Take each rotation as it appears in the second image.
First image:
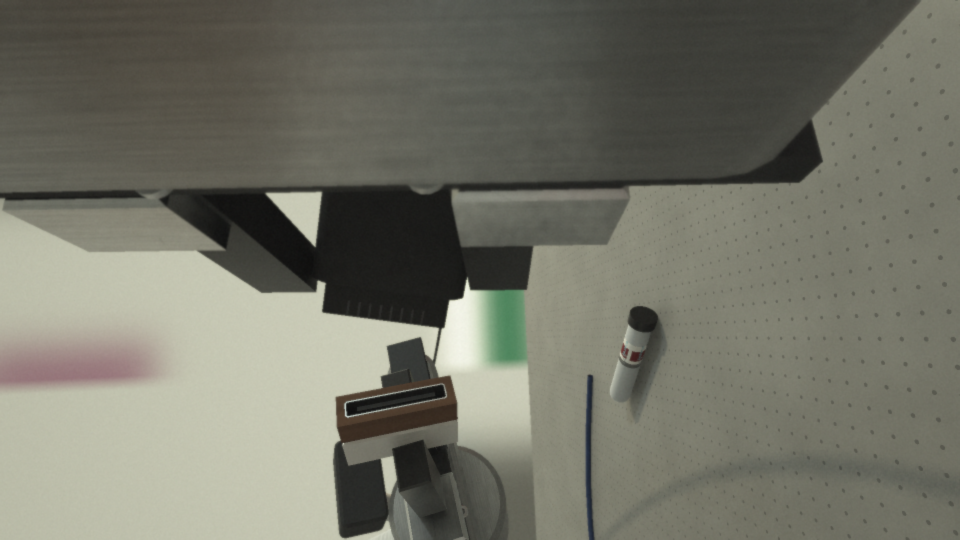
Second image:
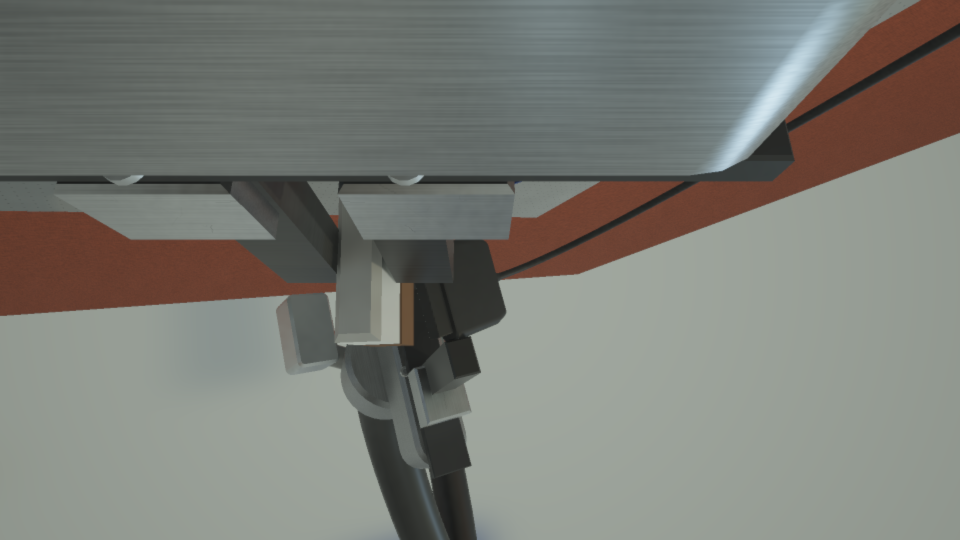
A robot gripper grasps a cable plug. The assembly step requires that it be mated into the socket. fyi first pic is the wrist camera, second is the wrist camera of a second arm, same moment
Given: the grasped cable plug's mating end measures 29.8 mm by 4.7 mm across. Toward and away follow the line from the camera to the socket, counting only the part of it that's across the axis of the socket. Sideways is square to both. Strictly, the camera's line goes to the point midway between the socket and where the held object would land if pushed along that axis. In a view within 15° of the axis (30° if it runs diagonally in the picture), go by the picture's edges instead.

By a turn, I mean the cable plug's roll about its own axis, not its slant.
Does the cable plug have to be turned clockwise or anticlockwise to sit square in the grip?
Anticlockwise

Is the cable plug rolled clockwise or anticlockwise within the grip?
Clockwise
